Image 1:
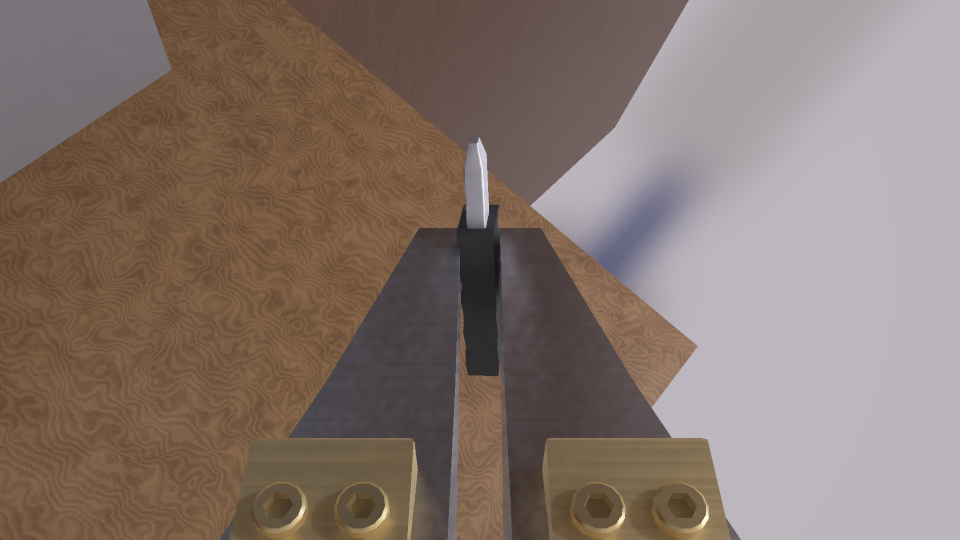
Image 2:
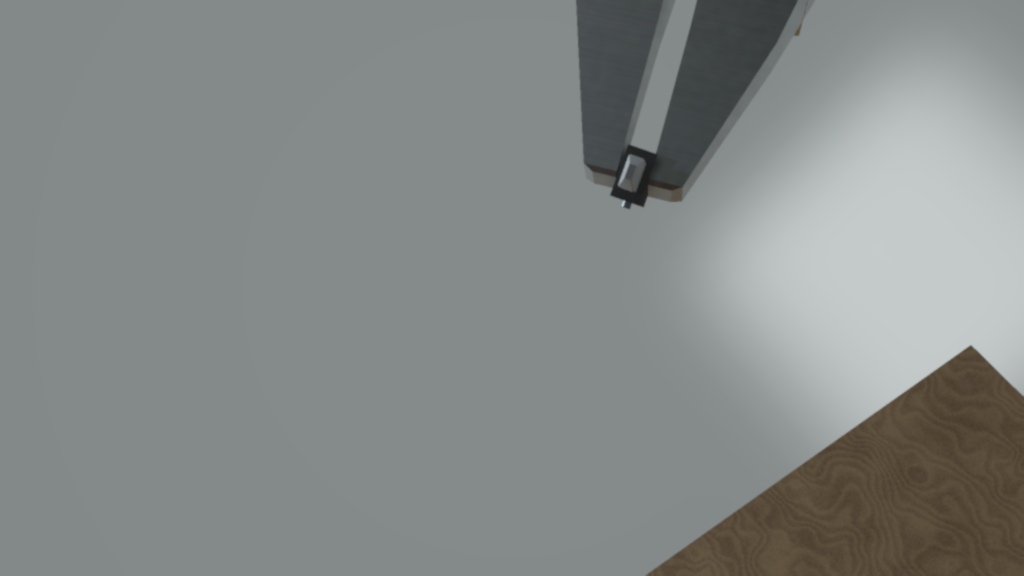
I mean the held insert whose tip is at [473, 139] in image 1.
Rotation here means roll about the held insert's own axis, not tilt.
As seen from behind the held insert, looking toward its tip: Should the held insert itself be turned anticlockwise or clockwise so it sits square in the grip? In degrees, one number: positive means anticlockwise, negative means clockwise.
-6
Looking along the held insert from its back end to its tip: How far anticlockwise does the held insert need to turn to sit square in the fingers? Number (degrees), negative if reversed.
-6
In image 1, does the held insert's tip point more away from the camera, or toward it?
Toward
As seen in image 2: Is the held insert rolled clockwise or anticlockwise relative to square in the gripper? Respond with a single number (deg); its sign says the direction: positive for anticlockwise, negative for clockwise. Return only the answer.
-6
